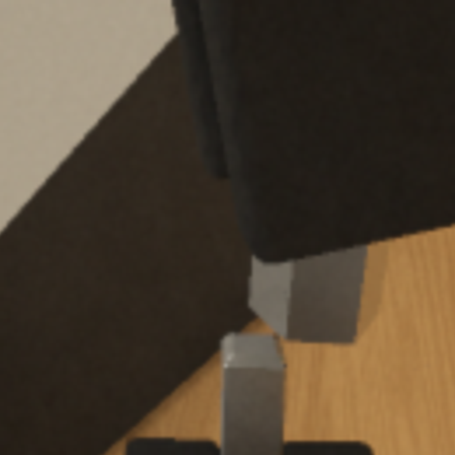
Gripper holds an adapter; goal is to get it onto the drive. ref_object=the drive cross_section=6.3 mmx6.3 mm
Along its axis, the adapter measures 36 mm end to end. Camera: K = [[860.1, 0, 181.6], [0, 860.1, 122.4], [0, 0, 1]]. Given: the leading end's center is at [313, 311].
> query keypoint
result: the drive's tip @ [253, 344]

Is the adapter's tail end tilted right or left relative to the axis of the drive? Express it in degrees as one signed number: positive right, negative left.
3

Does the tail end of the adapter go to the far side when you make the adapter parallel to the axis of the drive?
Yes

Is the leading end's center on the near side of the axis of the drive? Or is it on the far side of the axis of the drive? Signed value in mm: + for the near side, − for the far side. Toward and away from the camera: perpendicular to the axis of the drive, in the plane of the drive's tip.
-4.5

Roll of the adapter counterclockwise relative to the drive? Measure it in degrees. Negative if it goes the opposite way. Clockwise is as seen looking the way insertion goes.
-1
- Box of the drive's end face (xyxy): [227, 331, 281, 356]
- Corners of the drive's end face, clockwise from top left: [227, 331], [276, 332], [281, 356], [229, 356]
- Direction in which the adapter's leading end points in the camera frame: [-0.04, 0.93, 0.37]
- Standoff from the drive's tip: 2.0 mm
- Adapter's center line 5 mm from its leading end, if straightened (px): [315, 268]
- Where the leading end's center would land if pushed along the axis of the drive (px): [312, 328]
